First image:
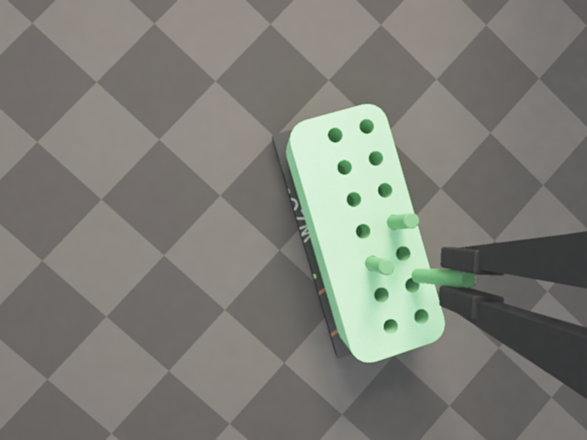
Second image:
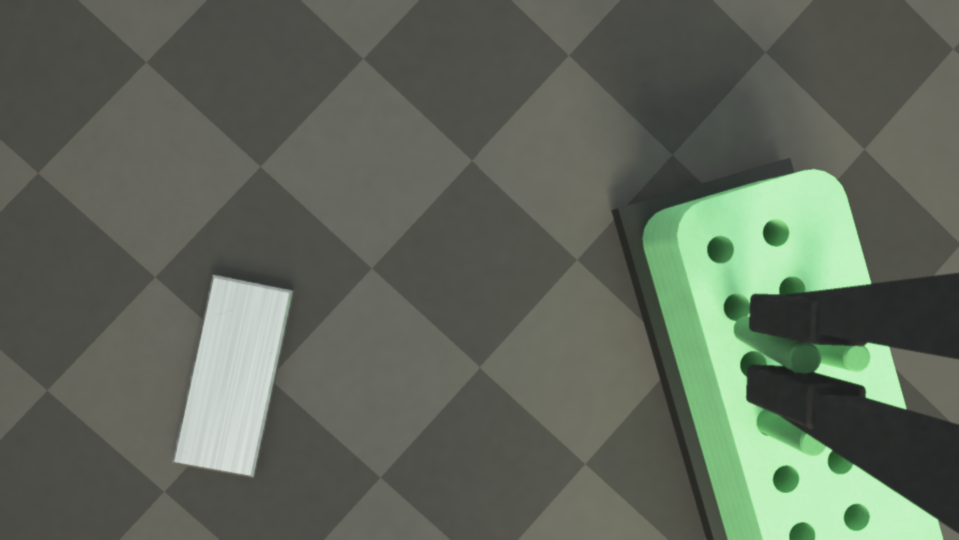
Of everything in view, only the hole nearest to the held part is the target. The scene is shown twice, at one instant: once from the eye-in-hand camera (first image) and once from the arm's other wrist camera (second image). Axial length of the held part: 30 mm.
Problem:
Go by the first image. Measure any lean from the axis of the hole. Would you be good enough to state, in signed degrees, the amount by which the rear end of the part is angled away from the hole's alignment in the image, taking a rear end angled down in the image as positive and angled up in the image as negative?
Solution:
-6°

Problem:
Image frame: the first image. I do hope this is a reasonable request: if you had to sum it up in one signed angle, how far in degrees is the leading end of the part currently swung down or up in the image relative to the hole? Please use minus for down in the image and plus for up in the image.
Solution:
-6°

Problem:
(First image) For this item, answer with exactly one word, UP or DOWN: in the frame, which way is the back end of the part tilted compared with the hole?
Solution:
UP

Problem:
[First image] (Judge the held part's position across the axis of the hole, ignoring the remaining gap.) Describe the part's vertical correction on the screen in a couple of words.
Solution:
Move it down

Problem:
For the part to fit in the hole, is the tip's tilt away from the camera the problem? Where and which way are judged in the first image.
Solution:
No

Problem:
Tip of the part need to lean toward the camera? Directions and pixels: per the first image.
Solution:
No
